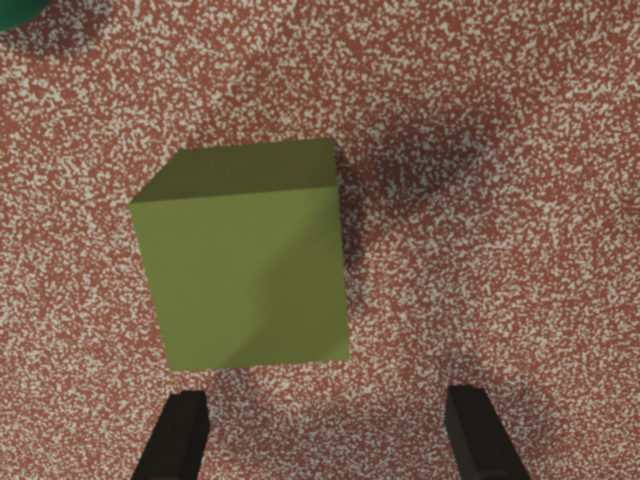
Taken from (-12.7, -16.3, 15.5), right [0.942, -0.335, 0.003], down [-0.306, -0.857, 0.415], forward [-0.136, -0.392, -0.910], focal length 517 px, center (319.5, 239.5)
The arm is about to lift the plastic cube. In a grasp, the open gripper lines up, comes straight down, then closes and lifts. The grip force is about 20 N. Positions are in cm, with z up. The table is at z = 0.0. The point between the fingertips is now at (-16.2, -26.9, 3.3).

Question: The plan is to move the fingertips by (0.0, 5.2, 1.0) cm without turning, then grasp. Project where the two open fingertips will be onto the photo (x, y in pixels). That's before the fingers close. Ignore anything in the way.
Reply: (110, 286) and (401, 280)

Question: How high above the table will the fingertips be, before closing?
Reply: 4.3 cm

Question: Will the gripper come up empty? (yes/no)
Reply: no

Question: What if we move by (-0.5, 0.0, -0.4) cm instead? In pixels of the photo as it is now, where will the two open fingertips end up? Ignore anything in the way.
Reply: (197, 404) and (428, 400)
